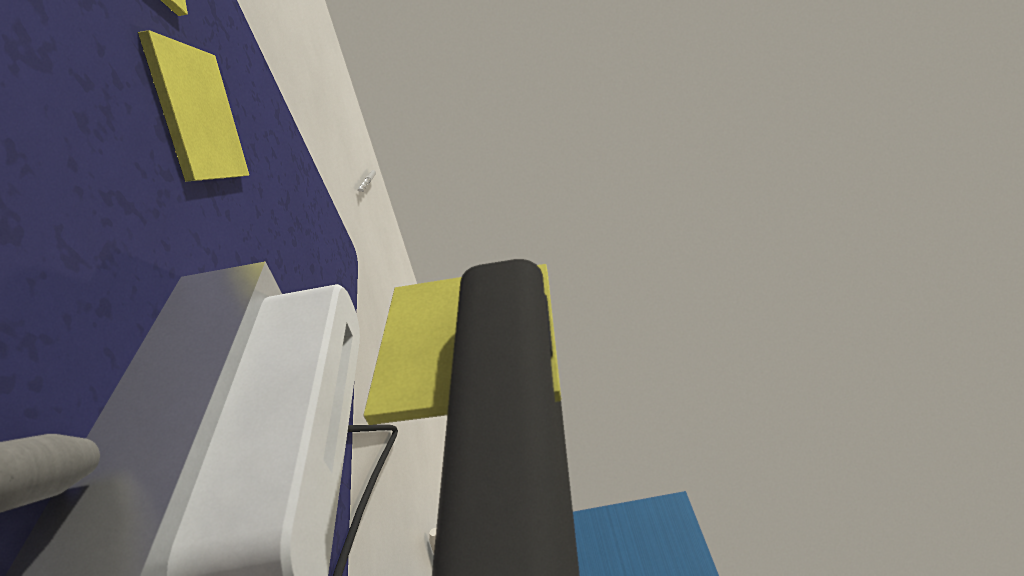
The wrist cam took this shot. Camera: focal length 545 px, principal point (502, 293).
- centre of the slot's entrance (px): (340, 388)
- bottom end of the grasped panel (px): (382, 348)
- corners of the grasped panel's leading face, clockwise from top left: (394, 287), (397, 296), (368, 425), (362, 415)
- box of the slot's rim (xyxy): [323, 321, 352, 474]
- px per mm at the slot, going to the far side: 1.3
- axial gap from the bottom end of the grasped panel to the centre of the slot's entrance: 13 mm

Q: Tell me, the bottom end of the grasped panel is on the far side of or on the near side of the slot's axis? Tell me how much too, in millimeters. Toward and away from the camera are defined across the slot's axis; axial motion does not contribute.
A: 5 mm to the near side

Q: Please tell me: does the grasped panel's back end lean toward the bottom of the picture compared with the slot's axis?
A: yes

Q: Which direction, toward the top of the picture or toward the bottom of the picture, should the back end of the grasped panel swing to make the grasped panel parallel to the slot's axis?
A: up

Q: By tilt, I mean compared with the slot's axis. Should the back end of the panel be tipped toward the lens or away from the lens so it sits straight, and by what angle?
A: Away from the lens, 7°
